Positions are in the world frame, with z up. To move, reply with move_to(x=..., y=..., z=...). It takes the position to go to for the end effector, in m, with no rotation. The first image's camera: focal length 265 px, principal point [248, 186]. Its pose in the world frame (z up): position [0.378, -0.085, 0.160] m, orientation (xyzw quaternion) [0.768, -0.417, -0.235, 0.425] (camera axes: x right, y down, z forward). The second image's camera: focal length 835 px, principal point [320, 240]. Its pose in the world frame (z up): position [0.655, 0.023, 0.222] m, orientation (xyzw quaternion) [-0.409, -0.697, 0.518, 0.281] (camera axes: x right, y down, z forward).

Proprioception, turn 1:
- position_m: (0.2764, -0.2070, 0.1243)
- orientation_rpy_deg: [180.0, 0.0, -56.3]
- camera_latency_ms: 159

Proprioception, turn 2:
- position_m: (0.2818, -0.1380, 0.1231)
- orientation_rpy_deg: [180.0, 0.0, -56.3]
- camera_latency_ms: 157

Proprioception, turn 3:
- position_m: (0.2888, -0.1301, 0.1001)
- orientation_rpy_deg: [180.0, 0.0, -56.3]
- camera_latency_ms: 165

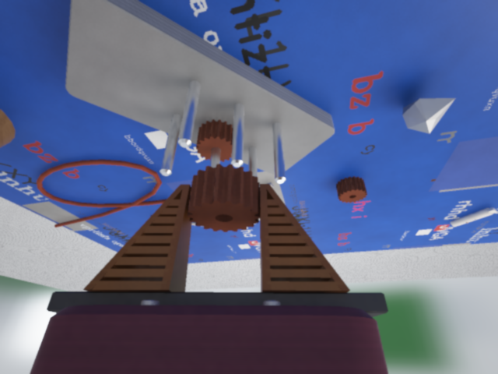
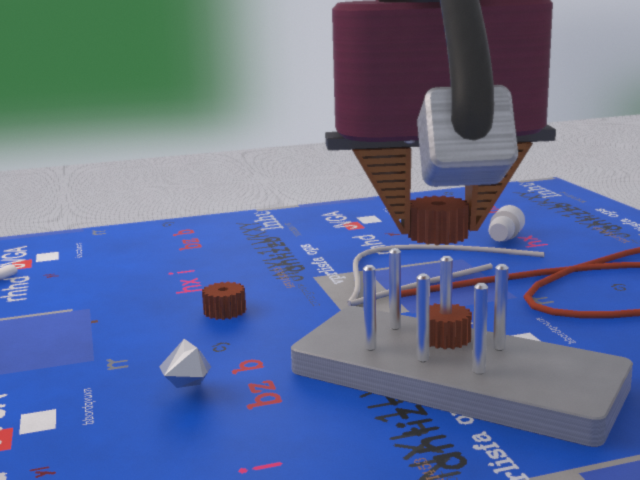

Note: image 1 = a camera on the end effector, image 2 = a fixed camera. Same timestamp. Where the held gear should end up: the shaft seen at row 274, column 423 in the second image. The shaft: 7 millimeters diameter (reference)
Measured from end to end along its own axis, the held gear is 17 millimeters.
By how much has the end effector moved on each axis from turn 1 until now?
(0.0124, 0.0769, -0.0242)
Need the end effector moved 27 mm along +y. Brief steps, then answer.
Now at (0.2888, -0.1301, 0.1001)
Move by (0.0000, 0.0270, 0.0000)
x: 0.2888 + 0.0000 = 0.2888
y: -0.1301 + 0.0270 = -0.1031
z: 0.1001 + 0.0000 = 0.1001
=> move_to(x=0.2888, y=-0.1031, z=0.1001)
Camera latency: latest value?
165 ms
